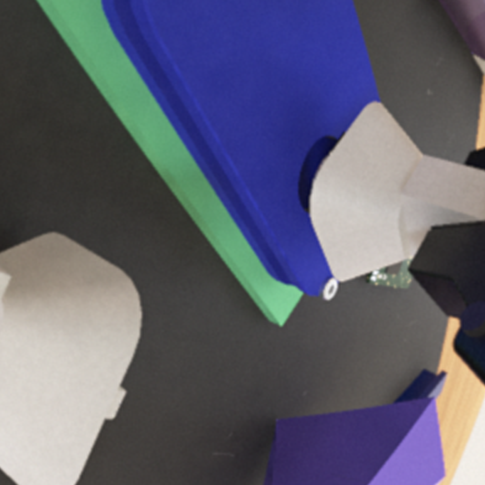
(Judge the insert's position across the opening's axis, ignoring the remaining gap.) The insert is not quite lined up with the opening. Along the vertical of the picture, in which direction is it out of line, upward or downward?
Downward
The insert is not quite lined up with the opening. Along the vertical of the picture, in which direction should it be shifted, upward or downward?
Upward
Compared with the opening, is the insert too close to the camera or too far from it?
Too far
